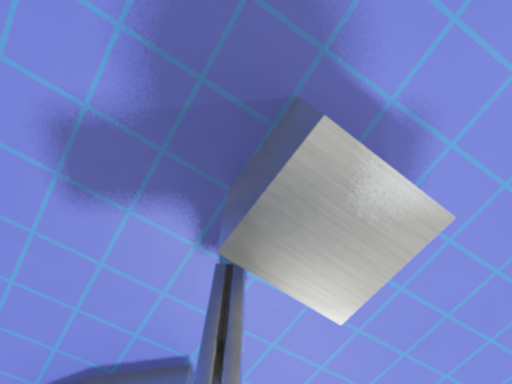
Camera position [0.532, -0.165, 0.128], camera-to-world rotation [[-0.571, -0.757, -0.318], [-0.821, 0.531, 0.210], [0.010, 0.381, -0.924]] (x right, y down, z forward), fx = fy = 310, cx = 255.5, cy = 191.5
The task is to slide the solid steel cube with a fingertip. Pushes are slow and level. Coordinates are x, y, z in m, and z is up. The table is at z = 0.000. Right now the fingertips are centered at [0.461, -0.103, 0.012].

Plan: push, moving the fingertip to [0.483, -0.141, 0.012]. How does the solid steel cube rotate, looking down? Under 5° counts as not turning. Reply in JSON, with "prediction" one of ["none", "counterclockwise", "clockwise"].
{"prediction": "clockwise"}

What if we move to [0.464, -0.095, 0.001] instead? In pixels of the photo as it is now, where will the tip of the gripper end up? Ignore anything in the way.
[215, 273]

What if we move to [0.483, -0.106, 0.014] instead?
[205, 250]

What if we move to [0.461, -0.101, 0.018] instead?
[225, 295]
